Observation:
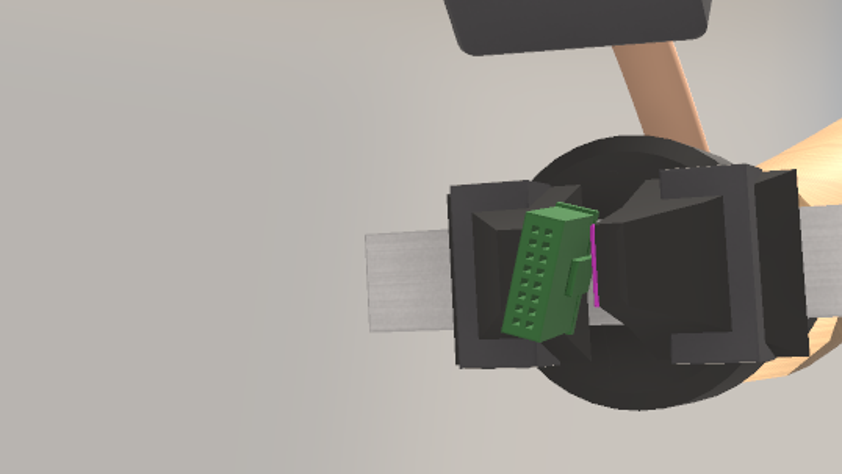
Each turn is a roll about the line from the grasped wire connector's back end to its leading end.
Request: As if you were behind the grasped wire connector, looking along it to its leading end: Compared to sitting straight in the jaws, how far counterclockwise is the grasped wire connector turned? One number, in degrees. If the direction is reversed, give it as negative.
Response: 16.9
